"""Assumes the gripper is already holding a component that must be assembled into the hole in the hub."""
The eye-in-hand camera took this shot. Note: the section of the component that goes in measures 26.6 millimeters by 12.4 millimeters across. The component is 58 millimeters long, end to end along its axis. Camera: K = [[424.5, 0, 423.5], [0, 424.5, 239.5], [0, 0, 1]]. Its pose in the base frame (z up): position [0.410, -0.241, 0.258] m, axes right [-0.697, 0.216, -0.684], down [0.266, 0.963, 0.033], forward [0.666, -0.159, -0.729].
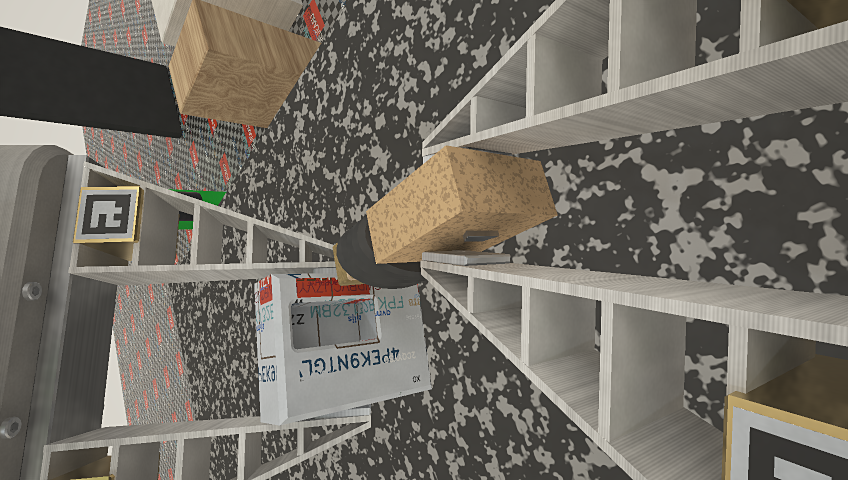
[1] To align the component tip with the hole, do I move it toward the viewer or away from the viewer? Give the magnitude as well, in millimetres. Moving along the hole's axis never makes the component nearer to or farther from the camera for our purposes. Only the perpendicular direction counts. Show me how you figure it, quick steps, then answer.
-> Tip at (373, 264), hole at (338, 321)
Gap along the axis ≈ 4.6 mm
Pushed straight in, it lands at (365, 267)
Its miss has a component of 42.8 px away from the viewer
Scale that way ≈ 2.88 px/mm
Offset = 42.8 / 2.88 = 14.9 mm
=> toward, 14.9 mm
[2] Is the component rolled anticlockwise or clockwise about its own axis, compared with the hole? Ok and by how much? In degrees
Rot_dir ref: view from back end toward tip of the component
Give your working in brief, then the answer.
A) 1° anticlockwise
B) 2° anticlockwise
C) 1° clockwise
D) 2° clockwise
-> Across its tip, its midline runs from (369, 246) to (376, 282)
Matched to the hole, that would run from (370, 246) to (376, 282)
So it's rolled about 2° anticlockwise
=> B
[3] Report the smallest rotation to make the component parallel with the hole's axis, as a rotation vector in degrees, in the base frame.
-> [-1, -2, -5]
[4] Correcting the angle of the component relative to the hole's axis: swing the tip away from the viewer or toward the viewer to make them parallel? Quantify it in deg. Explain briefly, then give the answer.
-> If it were straight, the component would be seen about 34° from end-on
It's seen about 34° from end-on
Its back end leans 34 - 34 = 0°
=> 0°
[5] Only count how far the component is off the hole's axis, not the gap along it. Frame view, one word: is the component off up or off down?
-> up
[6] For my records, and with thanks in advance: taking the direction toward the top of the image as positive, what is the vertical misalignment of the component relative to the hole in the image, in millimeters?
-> +12.8 mm
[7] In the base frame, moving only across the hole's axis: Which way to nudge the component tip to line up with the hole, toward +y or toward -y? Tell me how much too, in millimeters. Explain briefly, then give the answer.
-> Move toward the bottom of the picture ≈ 12.8 mm, along [-0.02, 0.99, -0.14]
Move away from the viewer ≈ -14.9 mm, along [-0.11, -0.14, -0.98]
y: 12.8 × 0.99 + -14.9 × -0.14 = 14.8 mm
=> +y, 14.8 mm
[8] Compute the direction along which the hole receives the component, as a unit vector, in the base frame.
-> [0.99, 0.00, -0.11]
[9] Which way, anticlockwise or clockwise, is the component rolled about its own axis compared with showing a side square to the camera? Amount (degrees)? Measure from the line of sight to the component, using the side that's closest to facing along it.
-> clockwise, 25°
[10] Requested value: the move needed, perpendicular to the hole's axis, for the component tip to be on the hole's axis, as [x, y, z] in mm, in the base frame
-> [1.5, 14.8, 12.8]
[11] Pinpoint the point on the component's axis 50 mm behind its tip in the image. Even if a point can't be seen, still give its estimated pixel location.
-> (481, 198)
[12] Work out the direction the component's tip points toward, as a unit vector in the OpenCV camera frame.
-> [-0.57, 0.34, 0.75]
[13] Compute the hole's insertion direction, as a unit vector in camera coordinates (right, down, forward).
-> [-0.61, 0.26, 0.74]
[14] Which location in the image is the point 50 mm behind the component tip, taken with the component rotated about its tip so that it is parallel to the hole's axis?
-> (491, 215)
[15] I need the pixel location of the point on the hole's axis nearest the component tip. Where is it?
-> (345, 319)
